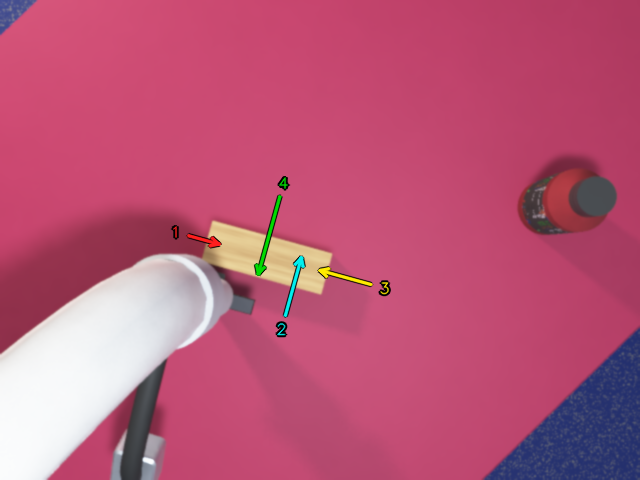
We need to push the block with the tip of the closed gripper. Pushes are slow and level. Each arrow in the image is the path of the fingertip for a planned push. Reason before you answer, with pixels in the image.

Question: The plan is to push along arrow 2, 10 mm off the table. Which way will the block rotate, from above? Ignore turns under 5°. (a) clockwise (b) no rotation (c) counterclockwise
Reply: Center of mass: (267, 257)
Path: (285, 315) to (301, 257)
Looking along the push, its line passes 27 mm right of the center of mass.
Pushing on the right turns it counterclockwise.
Answer: c
